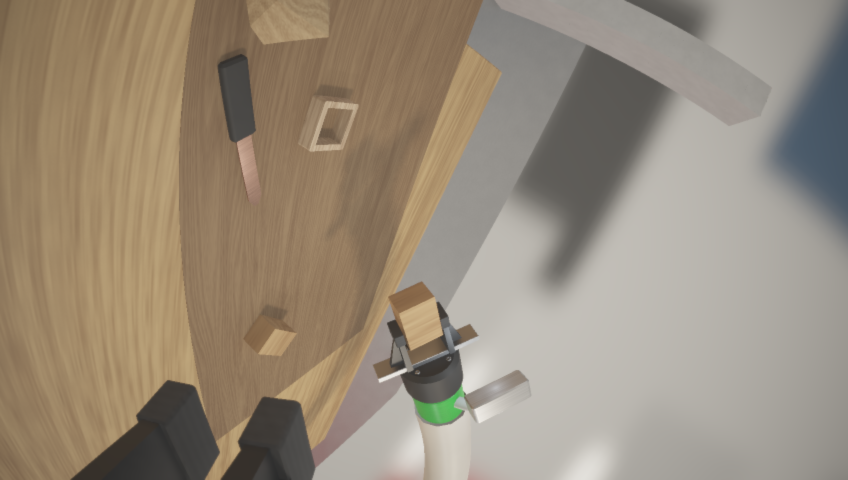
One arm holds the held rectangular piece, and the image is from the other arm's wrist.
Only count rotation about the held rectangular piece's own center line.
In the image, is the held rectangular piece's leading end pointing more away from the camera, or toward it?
Toward
